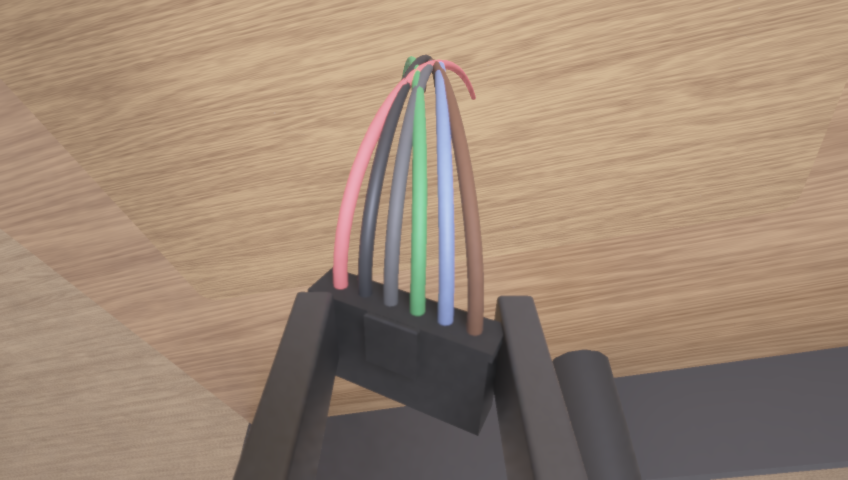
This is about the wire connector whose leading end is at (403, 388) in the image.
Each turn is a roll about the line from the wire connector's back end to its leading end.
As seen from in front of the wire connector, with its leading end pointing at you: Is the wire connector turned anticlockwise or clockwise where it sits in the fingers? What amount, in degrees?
26° anticlockwise
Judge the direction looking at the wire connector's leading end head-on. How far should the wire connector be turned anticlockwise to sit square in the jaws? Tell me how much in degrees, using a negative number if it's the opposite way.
-26
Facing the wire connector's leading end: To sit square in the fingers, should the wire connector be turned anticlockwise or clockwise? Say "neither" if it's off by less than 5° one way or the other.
clockwise
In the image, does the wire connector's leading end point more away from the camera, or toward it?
away
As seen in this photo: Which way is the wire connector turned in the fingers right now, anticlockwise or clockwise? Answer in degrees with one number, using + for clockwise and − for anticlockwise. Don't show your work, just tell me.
26
